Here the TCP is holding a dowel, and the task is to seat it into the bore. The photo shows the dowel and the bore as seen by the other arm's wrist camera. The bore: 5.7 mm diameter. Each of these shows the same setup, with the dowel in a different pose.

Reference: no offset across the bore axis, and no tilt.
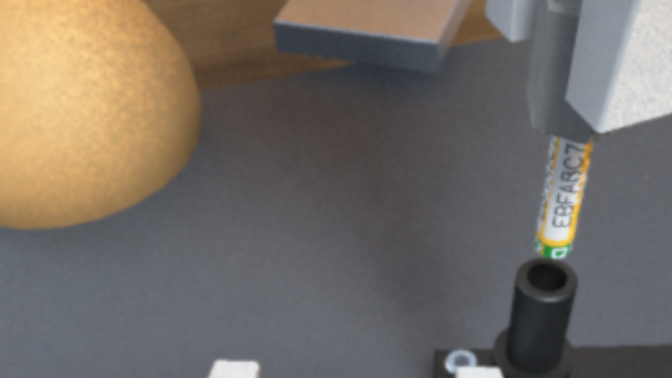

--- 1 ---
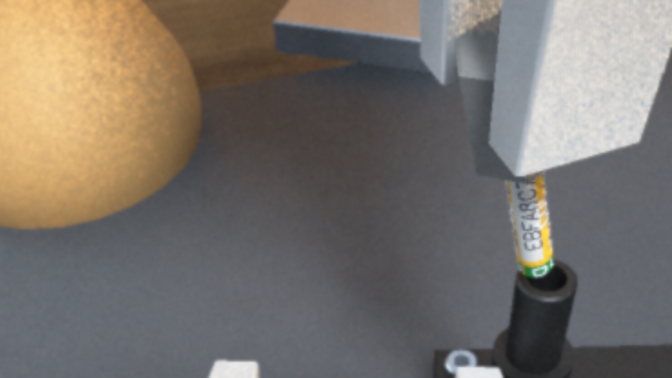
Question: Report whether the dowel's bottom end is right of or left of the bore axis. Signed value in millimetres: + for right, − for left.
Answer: -1.8
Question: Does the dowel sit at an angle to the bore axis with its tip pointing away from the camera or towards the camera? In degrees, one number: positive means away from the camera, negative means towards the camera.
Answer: 6
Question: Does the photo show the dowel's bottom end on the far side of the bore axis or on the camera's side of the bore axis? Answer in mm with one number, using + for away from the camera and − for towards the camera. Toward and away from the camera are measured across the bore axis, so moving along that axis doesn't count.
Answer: 0.8
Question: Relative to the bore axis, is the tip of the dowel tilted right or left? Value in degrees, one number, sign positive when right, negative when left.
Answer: 11
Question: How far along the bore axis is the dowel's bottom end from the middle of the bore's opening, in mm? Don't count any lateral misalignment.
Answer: 1.0 mm
